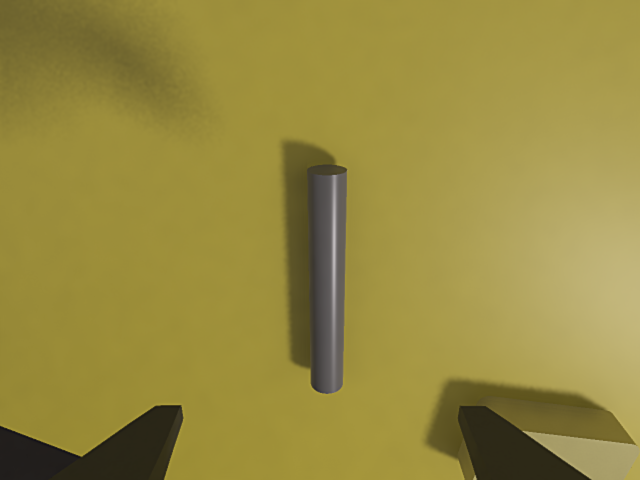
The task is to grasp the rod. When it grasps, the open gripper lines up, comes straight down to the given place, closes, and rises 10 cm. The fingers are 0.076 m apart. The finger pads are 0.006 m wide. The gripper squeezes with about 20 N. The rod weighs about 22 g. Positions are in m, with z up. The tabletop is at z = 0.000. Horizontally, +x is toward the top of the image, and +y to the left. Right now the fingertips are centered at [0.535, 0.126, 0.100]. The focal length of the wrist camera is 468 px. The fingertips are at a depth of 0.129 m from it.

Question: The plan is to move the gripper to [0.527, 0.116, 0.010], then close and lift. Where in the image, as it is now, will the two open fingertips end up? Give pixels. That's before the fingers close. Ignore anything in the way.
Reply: [257, 279] and [423, 279]

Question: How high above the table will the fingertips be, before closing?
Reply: 0.010 m

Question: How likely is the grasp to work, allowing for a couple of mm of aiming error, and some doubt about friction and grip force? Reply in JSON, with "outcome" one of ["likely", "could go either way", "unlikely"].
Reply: {"outcome": "could go either way"}

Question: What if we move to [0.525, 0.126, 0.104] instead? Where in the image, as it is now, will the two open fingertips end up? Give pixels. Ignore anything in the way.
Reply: [182, 451] and [458, 451]

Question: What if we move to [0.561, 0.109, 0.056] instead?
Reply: [256, 255] and [480, 256]

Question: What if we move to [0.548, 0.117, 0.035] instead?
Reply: [246, 262] and [440, 262]

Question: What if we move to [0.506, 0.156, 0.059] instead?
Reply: [139, 390] and [339, 391]

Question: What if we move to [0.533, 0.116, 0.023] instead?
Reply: [253, 282] and [431, 282]

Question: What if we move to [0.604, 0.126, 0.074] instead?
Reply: [177, 140] and [464, 140]

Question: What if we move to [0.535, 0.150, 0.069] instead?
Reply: [135, 343] and [361, 343]
